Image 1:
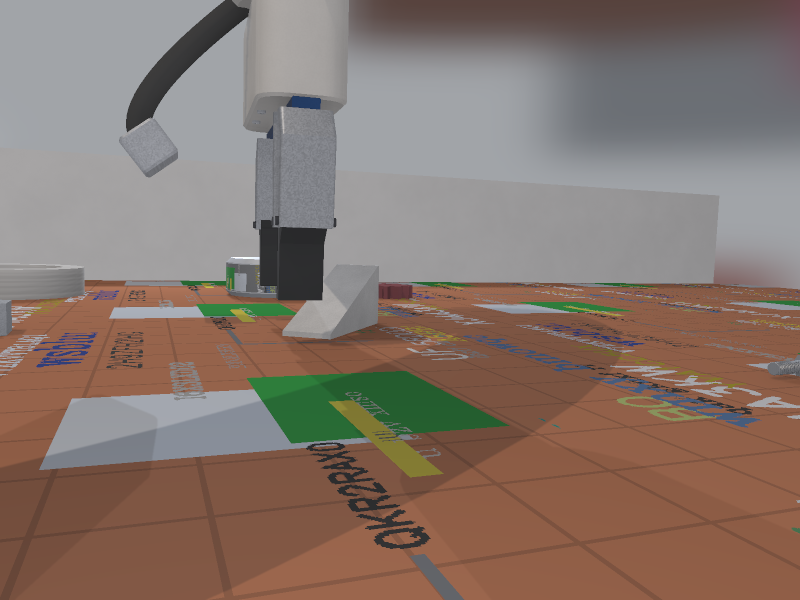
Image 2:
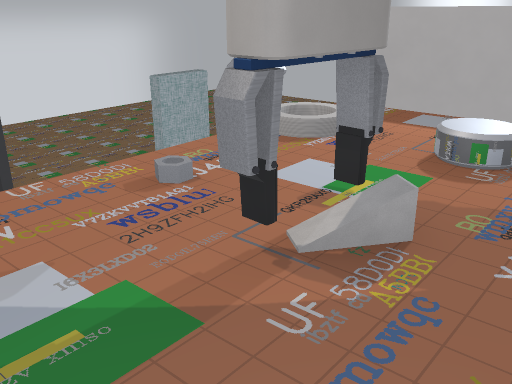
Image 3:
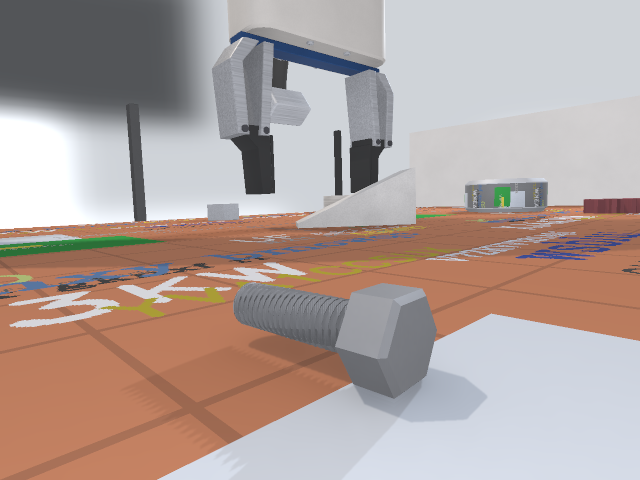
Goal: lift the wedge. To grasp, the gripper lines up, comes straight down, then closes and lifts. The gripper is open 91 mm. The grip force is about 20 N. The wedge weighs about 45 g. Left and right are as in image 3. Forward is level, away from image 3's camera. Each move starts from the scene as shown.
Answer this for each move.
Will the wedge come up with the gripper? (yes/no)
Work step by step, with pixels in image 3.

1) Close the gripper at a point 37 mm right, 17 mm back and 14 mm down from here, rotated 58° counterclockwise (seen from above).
Open fingertips: (354, 209) and (388, 212)
Their height above the table: 10 mm
Way in: clear.
The fingers overlap it by 22 mm from their tips.
Width at the pads: 29 mm
Once gripped, the pads press on it head-on.
Weight: about 45 g
Center of mass: (369, 205), 0 mm horizontally from the middle of where it's gripped
The pads can hold that.
Answer: yes

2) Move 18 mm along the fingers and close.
Open fingertips: (267, 220) and (360, 214)
Their height above the table: 6 mm
Way in: clear.
The fingers overlap it by 10 mm from their tips.
They meet a corner or a slope.
That's too steep for friction to hold.
Answer: no
